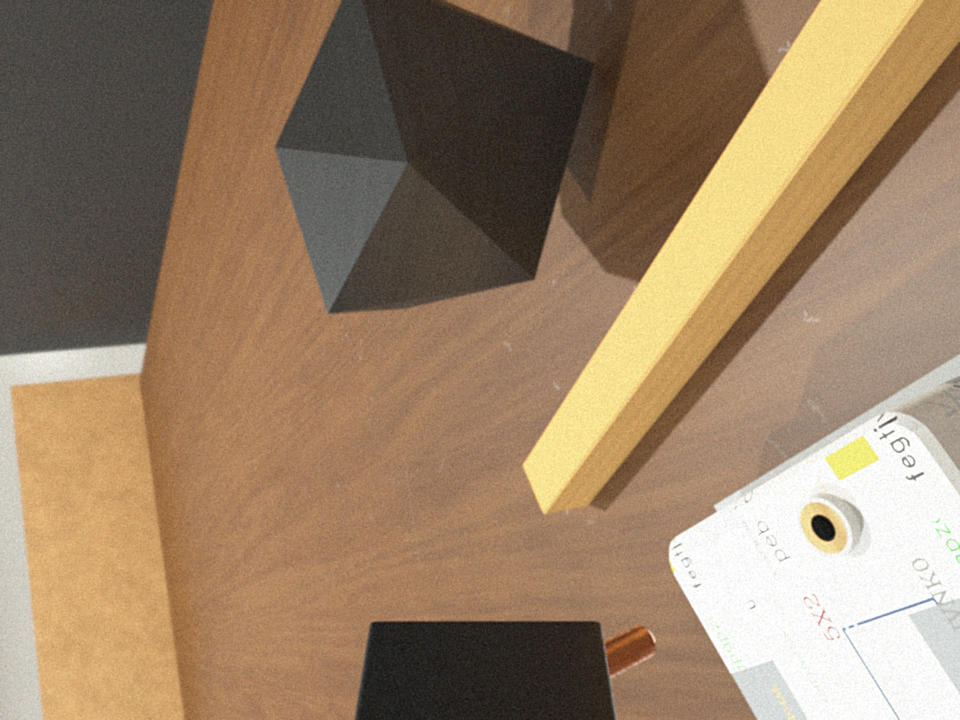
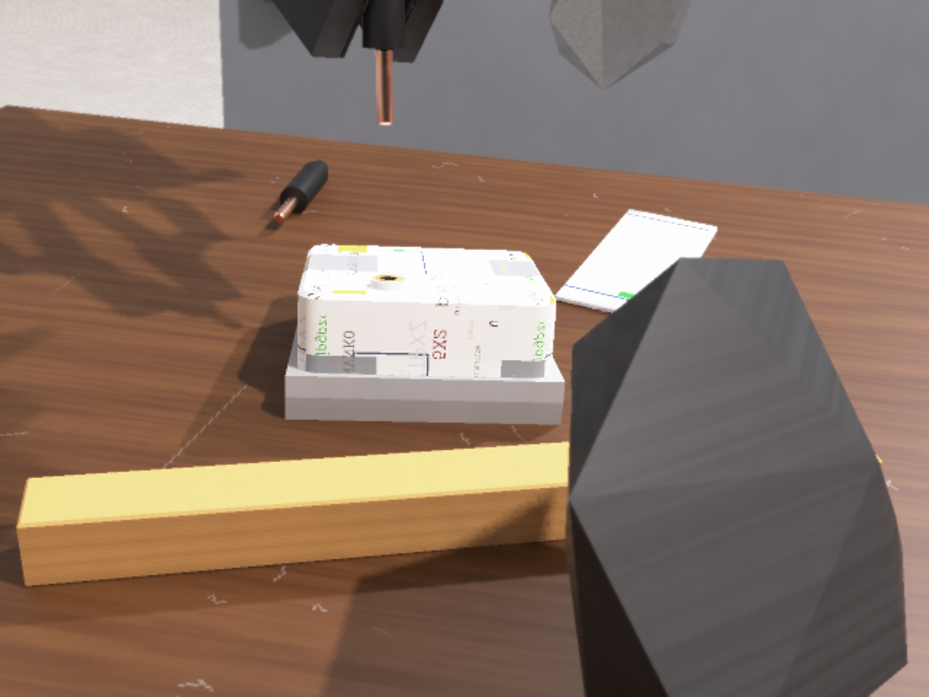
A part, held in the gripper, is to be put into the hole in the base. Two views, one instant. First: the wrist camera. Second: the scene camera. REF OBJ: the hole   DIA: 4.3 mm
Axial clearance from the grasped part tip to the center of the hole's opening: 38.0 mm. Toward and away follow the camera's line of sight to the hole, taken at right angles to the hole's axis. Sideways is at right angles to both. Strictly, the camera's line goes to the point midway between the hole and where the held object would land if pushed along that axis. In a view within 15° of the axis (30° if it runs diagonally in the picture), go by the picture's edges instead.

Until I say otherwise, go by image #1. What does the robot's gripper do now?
Swing the part's back end 2.3° toward the bottom of the picture and 2.8° away from the viewer, pivoting on its tip. Move the part 1 mm toward the top of the picture and 2 mm away from the viewer. Then slide it straight in.
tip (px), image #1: (647, 639)
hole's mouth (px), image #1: (823, 527)
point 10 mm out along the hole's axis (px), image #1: (779, 553)
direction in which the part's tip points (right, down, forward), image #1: [0.82, -0.20, 0.53]
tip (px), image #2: (385, 124)
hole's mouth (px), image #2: (388, 278)
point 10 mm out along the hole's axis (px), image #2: (390, 239)
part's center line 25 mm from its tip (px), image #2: (383, 16)
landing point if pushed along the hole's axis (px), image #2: (380, 277)
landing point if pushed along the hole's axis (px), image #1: (835, 528)

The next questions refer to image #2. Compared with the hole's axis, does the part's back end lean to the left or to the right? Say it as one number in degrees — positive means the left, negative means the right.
2.6

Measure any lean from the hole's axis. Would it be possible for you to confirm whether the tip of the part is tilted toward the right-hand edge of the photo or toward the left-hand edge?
It is tilted toward the right-hand edge.
